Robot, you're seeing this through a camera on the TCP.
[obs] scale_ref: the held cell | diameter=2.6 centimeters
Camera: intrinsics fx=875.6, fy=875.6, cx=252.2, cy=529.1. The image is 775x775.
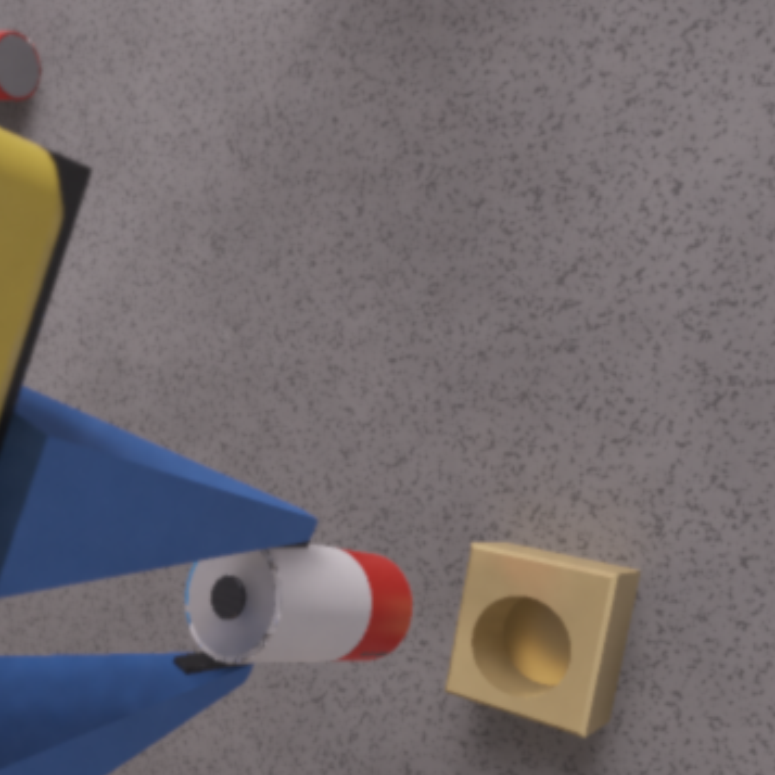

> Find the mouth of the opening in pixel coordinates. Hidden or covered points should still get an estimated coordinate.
(519, 646)

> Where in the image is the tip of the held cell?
(366, 606)

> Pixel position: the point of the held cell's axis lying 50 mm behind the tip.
(229, 597)

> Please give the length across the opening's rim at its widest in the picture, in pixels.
105 px

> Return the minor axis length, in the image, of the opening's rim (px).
96 px

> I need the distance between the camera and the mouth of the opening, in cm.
24.2 cm

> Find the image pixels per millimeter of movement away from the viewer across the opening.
3.7

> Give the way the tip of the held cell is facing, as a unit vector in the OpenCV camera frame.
[0.65, 0.10, 0.76]

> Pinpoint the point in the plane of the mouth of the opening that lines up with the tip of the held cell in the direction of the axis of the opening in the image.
(435, 597)

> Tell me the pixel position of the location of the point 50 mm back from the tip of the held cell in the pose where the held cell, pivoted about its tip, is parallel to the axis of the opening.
(241, 624)

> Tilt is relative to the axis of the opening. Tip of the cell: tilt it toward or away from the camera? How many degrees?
Away, 2°

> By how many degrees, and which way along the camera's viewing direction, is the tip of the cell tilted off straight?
2° toward the camera

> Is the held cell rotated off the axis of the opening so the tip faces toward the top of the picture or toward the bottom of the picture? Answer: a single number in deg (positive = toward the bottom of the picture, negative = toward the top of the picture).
7

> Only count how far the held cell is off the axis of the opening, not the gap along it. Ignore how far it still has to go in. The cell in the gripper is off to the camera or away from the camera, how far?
Away from the camera, 20 mm.

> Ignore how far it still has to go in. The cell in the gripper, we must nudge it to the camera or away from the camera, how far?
To the camera, 20 mm.
